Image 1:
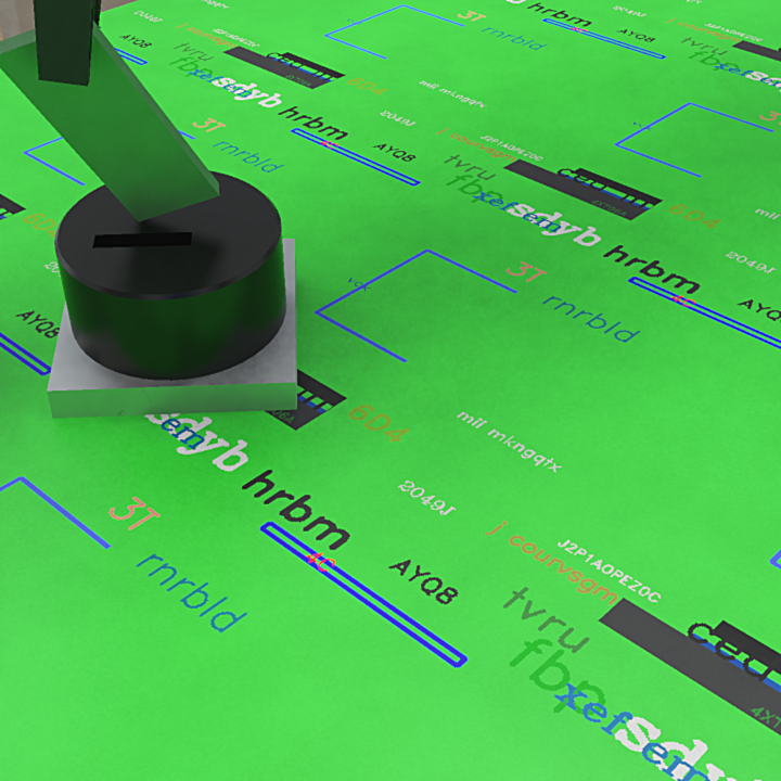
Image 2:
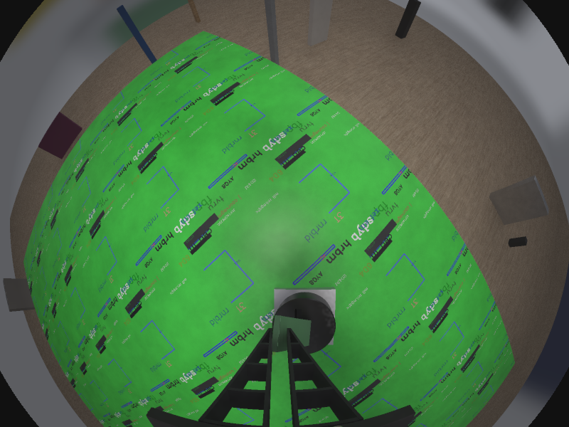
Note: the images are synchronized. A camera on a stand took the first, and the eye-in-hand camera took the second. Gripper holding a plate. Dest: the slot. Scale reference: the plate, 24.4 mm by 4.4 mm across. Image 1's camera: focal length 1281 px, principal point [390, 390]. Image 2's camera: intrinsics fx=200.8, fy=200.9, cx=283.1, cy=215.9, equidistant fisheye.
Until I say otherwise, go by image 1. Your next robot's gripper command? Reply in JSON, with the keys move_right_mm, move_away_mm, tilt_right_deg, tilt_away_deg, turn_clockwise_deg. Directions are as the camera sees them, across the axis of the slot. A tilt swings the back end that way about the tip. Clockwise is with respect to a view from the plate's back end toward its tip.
{"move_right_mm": -10.9, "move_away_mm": -8.1, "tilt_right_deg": 23, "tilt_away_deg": 15, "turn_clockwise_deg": 0}
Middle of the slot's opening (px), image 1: [142, 240]
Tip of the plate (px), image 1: [178, 203]
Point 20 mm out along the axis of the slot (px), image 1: [133, 176]
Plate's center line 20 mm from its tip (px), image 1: [142, 159]
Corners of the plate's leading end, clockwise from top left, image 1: [138, 209], [219, 183], [219, 196], [139, 222]
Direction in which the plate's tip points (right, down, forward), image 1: [0.33, 0.44, 0.83]
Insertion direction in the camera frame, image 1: [-0.01, 0.74, 0.67]
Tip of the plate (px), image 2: [307, 332]
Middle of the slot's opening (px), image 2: [298, 321]
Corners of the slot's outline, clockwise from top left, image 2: [295, 309], [301, 309], [300, 334], [294, 333]
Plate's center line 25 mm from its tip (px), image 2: [298, 333]
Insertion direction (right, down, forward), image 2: [0.12, 0.17, 0.98]
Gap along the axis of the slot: 5 mm
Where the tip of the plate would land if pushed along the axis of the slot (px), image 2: [307, 330]
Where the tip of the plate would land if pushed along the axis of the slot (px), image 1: [180, 218]

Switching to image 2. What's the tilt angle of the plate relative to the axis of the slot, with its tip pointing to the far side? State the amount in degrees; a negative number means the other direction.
21

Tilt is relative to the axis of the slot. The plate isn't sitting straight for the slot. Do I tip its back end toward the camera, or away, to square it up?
Away
